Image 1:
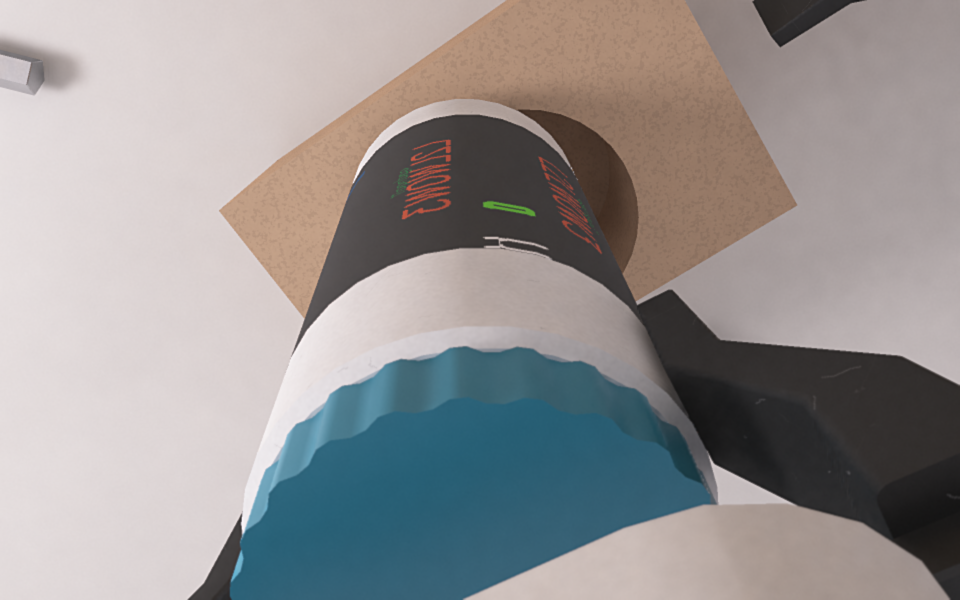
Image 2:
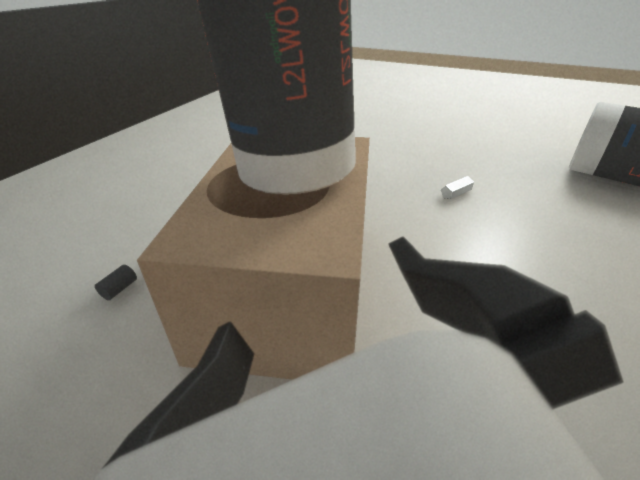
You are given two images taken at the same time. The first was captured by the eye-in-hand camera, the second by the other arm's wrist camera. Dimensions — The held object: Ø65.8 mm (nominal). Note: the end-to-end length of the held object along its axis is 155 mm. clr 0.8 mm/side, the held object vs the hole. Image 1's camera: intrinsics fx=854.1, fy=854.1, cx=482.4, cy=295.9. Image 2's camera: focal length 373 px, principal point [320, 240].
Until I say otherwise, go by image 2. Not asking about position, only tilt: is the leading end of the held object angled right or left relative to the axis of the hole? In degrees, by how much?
4° right
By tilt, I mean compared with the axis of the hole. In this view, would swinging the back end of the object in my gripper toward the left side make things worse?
Yes
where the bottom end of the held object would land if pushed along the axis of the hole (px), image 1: [465, 207]
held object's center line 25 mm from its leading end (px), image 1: [466, 242]
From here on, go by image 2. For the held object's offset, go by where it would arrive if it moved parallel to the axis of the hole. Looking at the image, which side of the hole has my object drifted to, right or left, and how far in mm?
Right, 17 mm
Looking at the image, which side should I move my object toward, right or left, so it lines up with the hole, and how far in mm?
Left, 17 mm
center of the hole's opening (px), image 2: [268, 184]
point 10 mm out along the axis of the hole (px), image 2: [267, 167]
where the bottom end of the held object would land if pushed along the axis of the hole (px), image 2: [297, 175]
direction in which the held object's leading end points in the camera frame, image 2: [0.09, 0.80, 0.59]
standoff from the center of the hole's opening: 6 mm
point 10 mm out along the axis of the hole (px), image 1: [526, 233]
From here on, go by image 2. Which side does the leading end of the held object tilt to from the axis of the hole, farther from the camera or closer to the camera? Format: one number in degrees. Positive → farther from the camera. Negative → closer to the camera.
-1
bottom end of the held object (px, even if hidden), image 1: [465, 211]
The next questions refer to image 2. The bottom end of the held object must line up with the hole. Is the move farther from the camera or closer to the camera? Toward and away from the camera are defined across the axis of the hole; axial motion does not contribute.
closer
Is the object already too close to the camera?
No
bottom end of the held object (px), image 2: [297, 166]
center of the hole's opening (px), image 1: [525, 224]
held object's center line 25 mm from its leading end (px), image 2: [291, 123]
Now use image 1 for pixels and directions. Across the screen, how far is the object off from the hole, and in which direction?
18 mm to the left
